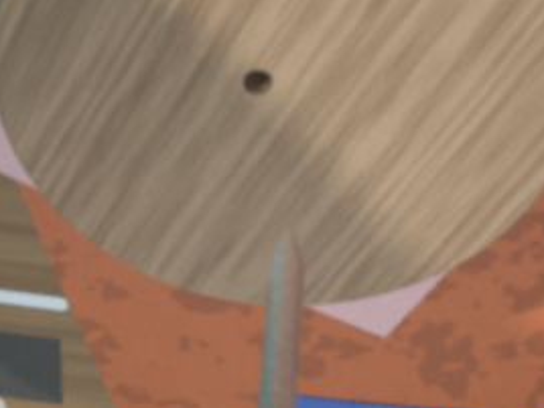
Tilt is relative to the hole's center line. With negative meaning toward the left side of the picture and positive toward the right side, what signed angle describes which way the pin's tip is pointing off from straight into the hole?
+2.0°
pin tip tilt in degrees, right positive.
2.0
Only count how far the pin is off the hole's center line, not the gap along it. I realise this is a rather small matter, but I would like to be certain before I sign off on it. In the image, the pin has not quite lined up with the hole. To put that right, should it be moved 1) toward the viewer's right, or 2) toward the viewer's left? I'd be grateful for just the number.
2
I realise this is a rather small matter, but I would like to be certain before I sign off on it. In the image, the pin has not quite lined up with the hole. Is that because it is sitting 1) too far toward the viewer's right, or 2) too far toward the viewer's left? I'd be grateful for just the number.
1
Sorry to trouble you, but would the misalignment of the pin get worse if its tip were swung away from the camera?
No
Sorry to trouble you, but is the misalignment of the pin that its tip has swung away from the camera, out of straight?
No
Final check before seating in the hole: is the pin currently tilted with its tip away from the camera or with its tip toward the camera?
It is tilted with its tip 10.2° toward the camera.
